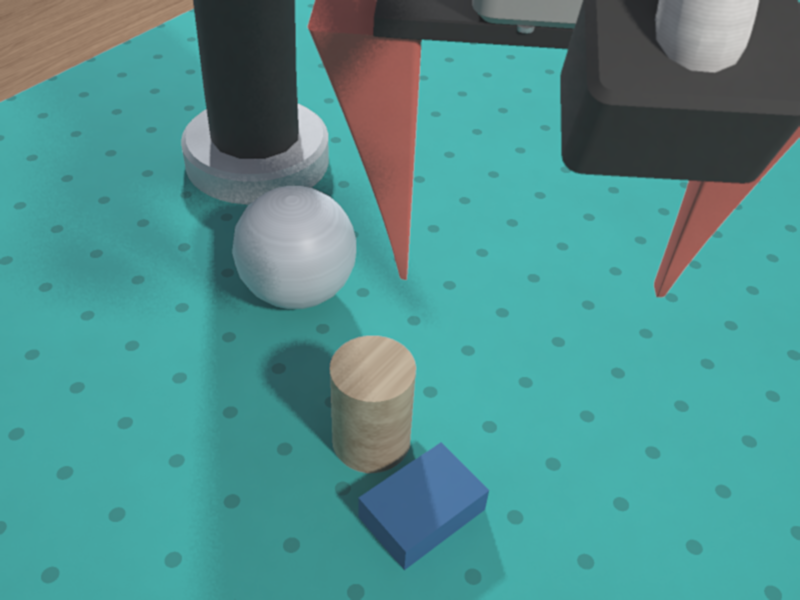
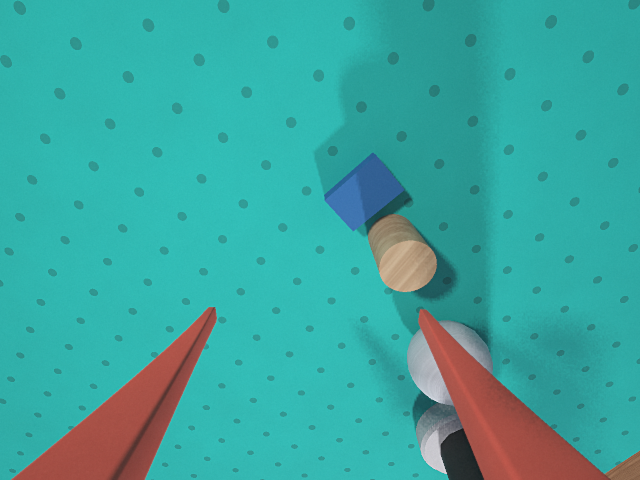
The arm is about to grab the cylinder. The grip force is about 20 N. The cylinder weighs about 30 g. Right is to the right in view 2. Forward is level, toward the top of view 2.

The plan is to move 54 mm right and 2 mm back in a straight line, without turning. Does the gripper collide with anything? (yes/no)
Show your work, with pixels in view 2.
Path of the gripper's tip: (317, 314) to (442, 318)
Height above the table: 115 mm to 115 mm
Nothing is in the way.
Answer: no
